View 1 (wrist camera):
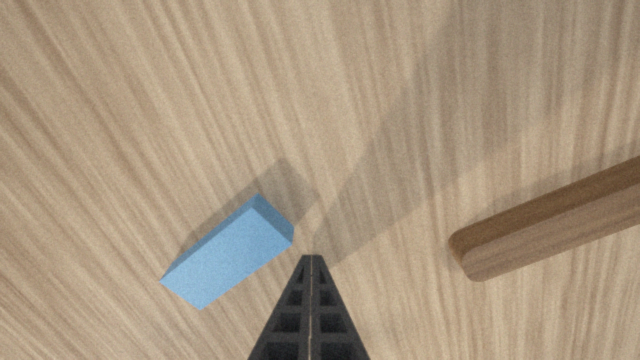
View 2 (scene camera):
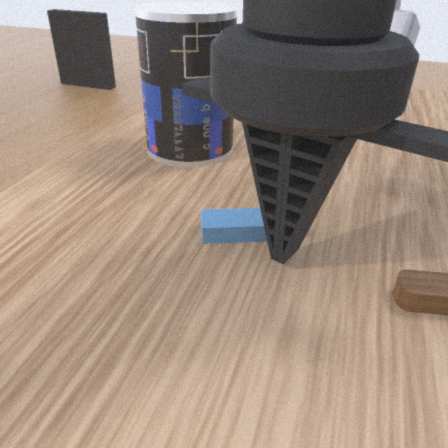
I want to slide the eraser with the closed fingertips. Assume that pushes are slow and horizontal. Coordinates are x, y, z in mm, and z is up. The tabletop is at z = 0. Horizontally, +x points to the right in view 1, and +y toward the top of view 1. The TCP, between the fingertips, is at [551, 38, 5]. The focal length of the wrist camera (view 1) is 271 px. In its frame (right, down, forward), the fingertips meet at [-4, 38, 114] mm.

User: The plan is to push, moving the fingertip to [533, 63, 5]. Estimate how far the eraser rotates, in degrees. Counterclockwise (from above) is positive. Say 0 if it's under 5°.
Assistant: 35
